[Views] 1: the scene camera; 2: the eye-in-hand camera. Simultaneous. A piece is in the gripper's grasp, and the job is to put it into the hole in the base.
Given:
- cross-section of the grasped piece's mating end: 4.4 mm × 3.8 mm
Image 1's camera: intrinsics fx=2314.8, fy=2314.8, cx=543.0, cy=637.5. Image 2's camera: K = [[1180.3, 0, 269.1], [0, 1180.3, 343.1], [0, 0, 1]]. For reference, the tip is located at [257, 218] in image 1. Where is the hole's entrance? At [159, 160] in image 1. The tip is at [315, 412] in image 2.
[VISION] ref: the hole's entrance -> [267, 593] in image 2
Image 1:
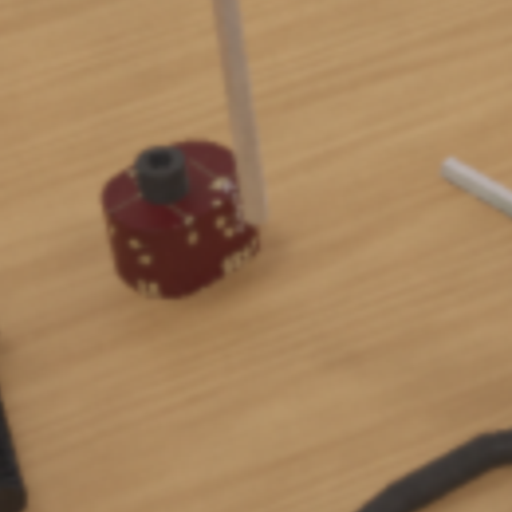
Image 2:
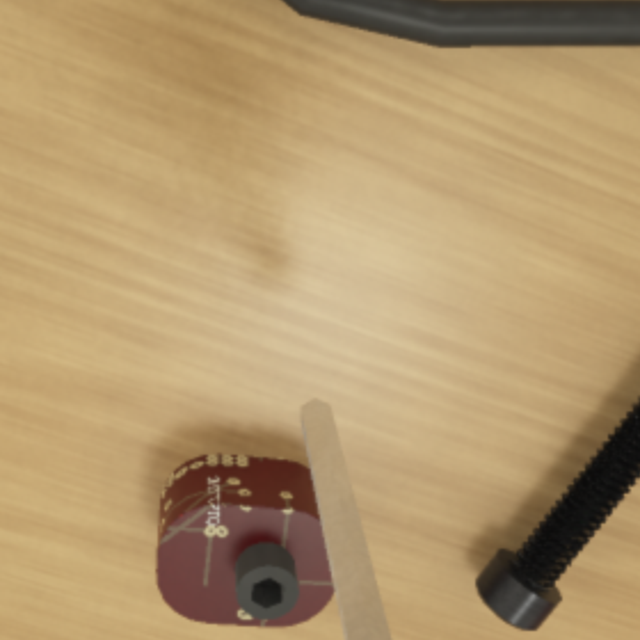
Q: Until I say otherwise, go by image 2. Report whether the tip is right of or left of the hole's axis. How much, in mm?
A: 10.0 mm right
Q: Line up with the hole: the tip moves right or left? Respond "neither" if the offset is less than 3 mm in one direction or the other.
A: Left
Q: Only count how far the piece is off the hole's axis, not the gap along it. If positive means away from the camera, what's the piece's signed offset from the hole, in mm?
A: -29.0 mm
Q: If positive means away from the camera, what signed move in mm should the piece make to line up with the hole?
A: +29.0 mm
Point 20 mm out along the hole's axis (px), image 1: [141, 62]
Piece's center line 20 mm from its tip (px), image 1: [242, 118]
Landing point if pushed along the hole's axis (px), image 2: [311, 396]
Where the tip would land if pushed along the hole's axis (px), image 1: [260, 242]
